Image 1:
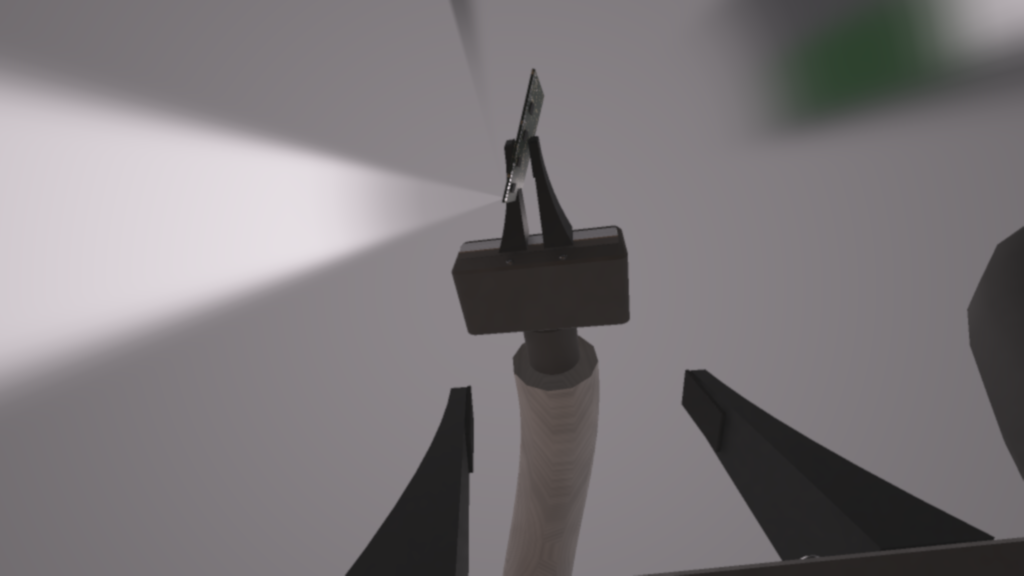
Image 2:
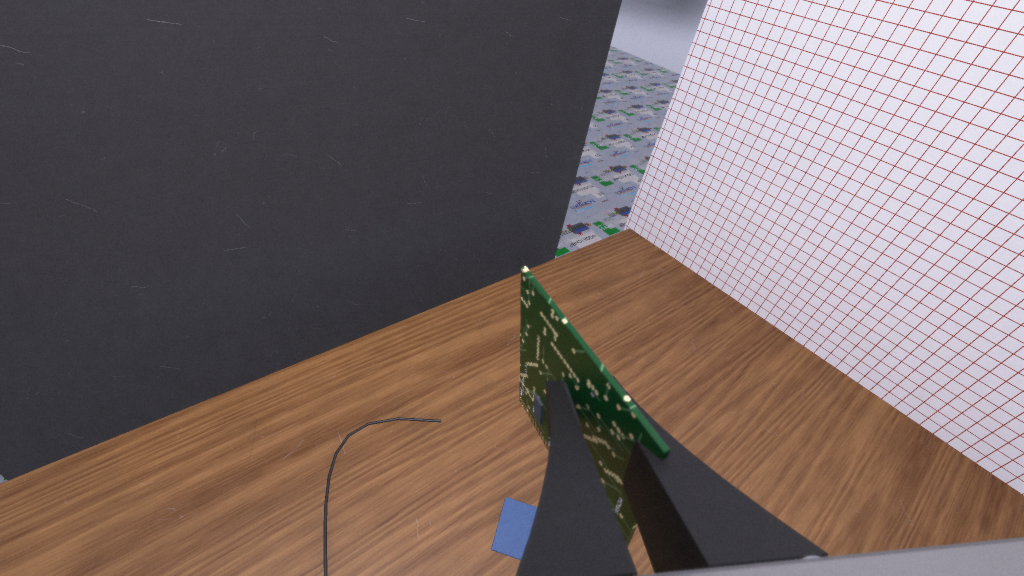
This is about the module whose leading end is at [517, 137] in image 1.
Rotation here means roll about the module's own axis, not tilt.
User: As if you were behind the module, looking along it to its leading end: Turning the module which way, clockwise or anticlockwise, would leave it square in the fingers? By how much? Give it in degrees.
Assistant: 20° clockwise

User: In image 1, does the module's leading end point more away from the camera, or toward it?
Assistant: toward
